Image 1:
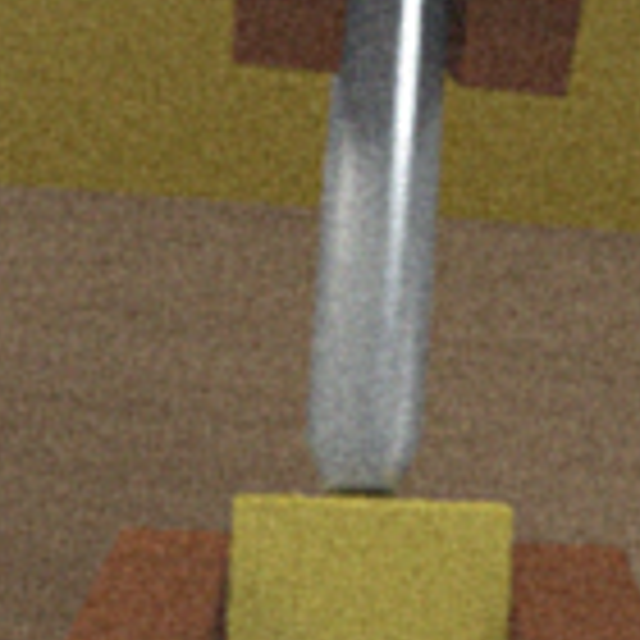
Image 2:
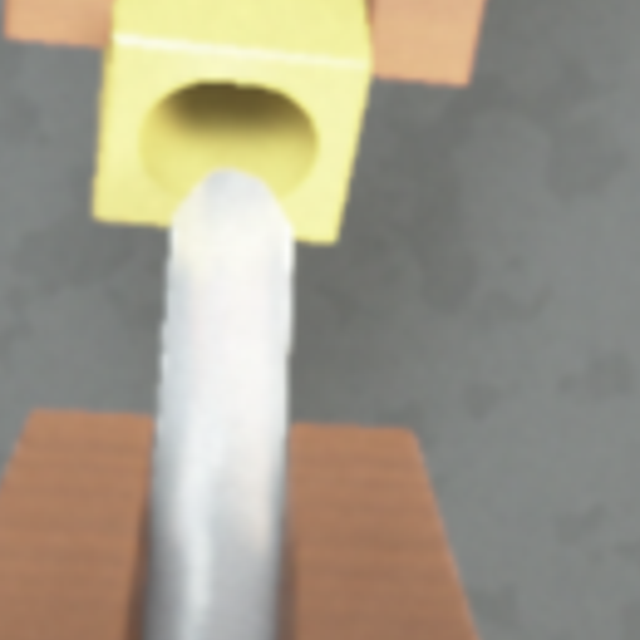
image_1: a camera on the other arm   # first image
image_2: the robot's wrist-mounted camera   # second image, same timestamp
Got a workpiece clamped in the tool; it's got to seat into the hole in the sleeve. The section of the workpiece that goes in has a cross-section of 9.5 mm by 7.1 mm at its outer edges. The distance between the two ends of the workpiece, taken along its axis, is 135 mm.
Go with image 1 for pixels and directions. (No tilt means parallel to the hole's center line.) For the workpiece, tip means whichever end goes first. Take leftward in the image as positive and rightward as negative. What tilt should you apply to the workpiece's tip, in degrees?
-1.9°

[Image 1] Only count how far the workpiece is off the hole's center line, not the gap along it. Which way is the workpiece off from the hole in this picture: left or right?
left

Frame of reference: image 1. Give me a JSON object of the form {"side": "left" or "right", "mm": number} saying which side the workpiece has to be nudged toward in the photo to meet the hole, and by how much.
{"side": "right", "mm": 1.0}

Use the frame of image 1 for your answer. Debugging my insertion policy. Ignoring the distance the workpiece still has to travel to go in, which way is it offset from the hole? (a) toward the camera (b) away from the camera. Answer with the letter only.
b

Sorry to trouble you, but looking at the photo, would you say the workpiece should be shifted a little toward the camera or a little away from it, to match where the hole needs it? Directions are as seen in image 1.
toward

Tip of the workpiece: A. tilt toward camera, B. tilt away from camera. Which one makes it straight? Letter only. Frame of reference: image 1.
B

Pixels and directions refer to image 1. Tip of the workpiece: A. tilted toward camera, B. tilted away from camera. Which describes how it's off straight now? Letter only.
A
